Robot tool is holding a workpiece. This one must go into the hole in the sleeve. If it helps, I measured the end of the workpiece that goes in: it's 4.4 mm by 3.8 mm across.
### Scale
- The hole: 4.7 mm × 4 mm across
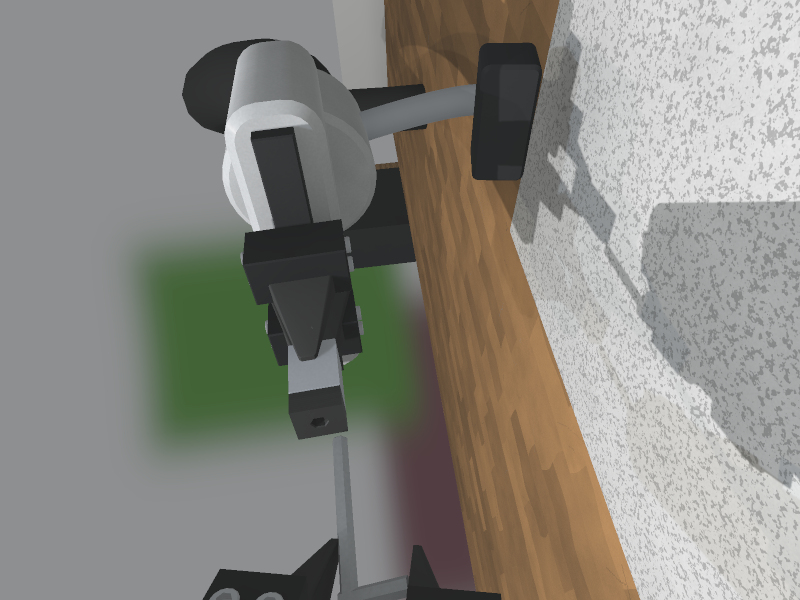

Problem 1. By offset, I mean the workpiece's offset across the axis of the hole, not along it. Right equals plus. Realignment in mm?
-5.1 mm
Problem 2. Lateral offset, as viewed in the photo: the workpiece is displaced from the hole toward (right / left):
Right
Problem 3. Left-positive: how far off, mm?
-5.1 mm
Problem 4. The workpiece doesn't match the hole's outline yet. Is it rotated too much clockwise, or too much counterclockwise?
It's rotated too much counterclockwise.
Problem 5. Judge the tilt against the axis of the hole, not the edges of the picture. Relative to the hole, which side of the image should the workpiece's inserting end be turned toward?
Left
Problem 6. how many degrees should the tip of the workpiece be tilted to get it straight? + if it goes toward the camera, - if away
-1.9°
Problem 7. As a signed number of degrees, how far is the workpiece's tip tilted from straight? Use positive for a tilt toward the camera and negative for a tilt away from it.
+1.9°
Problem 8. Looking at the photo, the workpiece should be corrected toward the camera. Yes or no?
Yes
